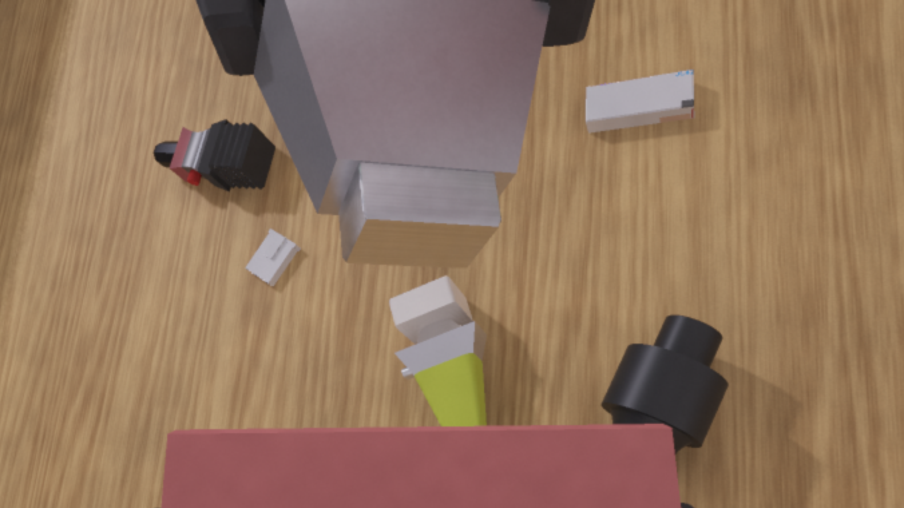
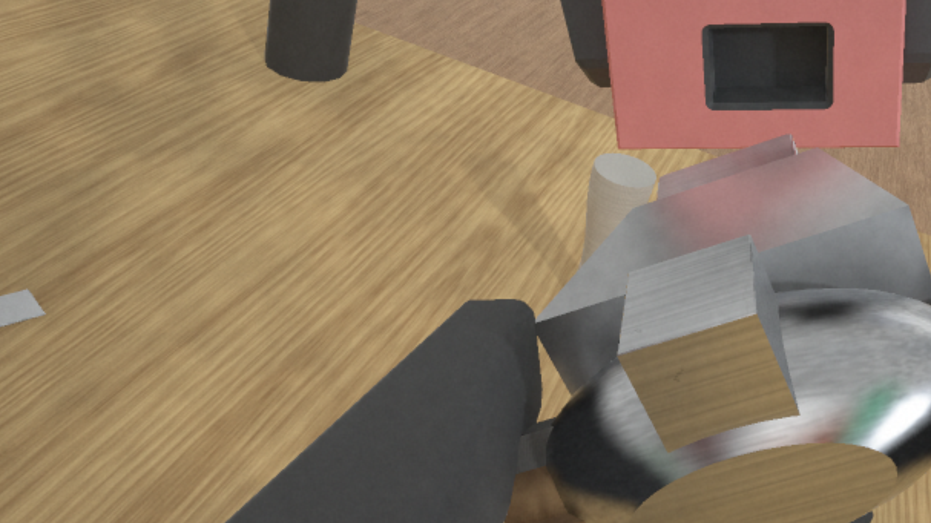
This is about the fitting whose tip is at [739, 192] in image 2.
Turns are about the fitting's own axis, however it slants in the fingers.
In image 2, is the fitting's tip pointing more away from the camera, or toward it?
Away
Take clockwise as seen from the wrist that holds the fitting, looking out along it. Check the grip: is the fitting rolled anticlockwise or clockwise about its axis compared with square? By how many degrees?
Anticlockwise, 19.1°
